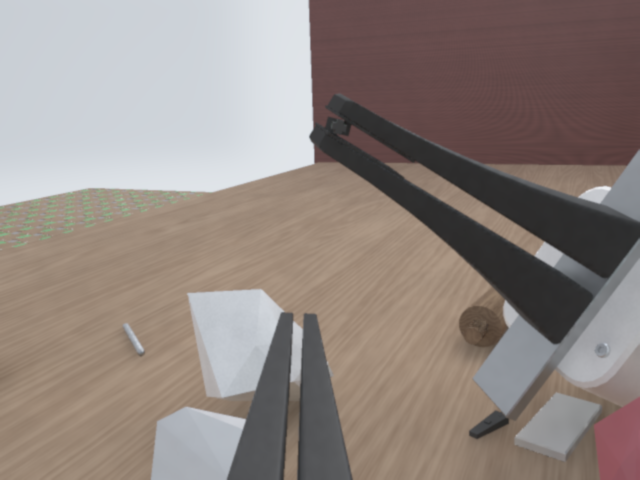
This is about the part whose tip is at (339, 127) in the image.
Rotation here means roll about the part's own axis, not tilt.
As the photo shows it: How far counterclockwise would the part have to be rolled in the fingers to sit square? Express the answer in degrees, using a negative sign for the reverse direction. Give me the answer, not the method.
-17
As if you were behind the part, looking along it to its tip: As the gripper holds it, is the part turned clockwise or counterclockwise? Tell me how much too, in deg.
17° clockwise
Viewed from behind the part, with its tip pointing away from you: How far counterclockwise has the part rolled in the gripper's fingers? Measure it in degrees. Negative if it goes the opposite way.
-17
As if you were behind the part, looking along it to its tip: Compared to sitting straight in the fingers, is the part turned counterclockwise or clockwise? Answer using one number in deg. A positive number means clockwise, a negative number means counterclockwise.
17
